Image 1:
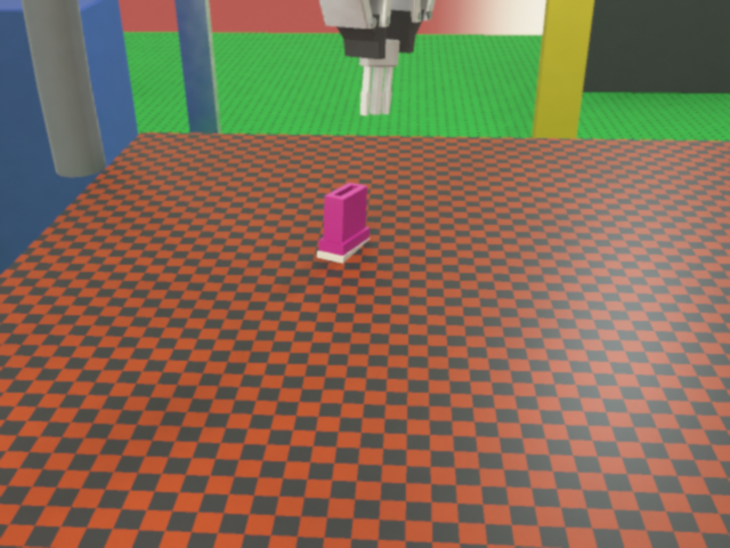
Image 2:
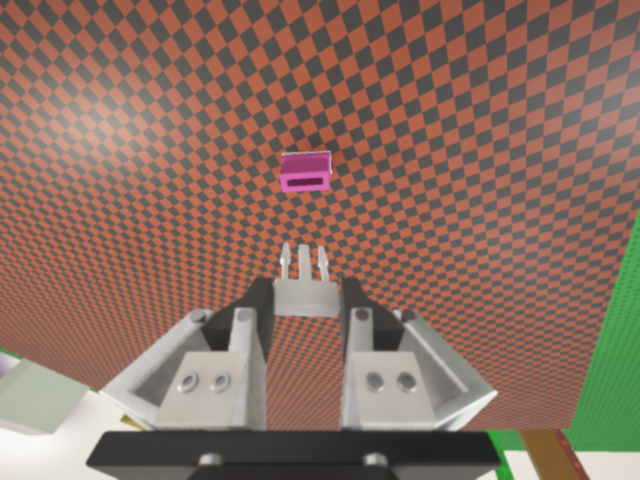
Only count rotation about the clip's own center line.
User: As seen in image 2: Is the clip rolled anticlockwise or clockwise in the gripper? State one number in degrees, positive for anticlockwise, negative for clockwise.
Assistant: -11
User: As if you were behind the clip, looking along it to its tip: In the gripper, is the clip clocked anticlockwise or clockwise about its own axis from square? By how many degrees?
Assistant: 11 degrees clockwise
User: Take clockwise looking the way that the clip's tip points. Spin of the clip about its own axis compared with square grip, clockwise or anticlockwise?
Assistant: Clockwise
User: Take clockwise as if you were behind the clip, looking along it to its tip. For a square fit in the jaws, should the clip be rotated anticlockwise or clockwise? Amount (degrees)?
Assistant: 11 degrees anticlockwise
